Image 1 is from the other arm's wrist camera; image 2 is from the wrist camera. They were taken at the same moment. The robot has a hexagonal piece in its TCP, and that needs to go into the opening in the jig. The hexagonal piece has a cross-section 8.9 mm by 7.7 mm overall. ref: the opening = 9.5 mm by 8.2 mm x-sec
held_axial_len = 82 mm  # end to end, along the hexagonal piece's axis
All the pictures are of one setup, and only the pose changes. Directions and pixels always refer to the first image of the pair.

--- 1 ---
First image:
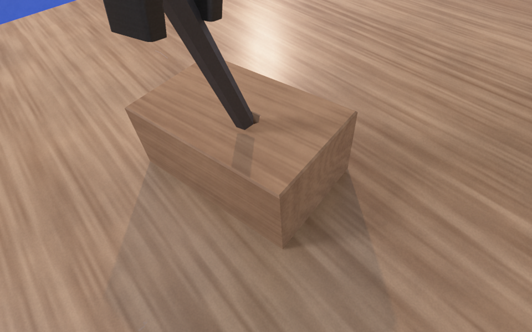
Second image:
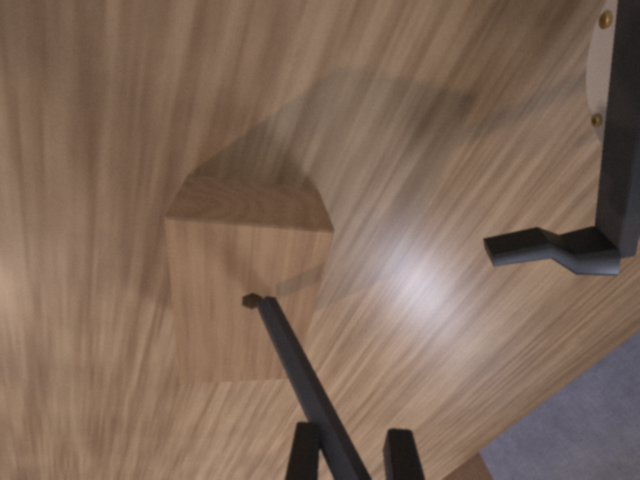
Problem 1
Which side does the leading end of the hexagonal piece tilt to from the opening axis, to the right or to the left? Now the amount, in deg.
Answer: 13° right
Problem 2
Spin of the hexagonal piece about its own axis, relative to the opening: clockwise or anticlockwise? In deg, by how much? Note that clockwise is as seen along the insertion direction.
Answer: 7° anticlockwise
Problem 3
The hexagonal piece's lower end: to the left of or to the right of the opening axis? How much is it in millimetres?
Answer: 3 mm left
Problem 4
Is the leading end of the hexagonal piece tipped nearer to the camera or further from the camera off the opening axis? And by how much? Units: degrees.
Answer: 13° further
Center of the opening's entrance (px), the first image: [250, 118]
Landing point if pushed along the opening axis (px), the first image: [245, 127]

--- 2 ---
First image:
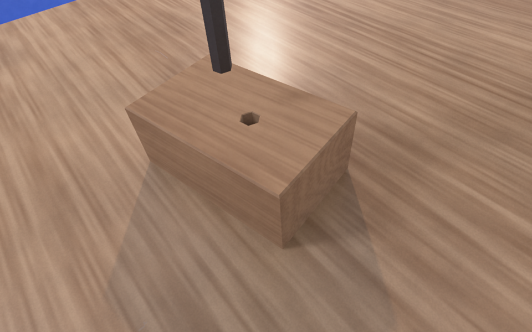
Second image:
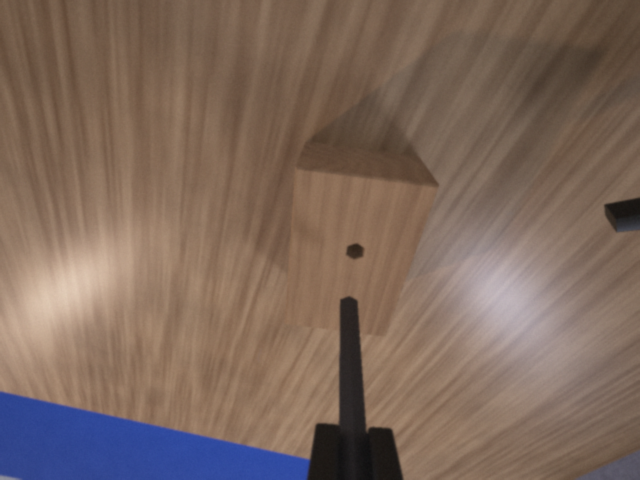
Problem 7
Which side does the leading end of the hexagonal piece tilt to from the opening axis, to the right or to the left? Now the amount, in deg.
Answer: 1° left
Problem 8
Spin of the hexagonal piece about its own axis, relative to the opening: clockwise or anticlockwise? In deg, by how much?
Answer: 6° anticlockwise
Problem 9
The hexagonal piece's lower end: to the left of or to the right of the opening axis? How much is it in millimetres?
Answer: 8 mm left
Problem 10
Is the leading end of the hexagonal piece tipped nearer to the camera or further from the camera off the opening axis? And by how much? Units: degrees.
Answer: 2° further
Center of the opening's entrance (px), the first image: [250, 118]
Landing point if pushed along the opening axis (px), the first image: [229, 106]

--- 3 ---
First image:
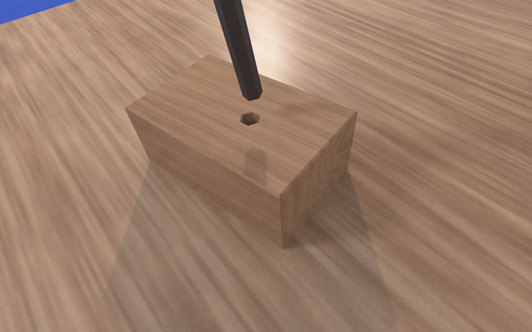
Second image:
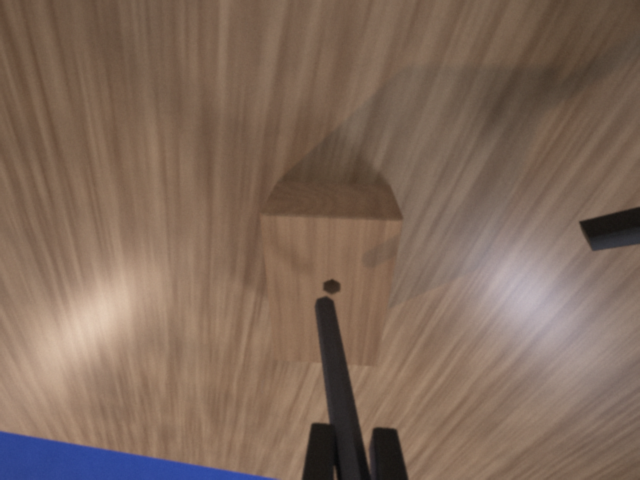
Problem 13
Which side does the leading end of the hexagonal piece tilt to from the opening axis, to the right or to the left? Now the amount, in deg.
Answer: 7° right
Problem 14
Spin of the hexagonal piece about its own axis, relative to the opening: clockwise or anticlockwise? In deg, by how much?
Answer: 14° clockwise
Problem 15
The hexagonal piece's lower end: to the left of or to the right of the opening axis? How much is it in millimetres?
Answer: 2 mm right
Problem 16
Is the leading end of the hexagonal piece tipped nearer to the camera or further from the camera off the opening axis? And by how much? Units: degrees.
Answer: 7° further
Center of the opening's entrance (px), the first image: [250, 118]
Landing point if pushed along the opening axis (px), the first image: [255, 115]
